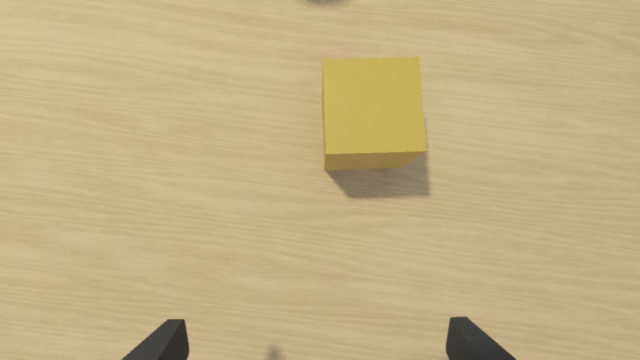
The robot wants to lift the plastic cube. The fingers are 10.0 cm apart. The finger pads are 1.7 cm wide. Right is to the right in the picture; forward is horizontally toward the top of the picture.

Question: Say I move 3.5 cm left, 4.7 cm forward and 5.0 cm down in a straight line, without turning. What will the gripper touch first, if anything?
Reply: Nothing
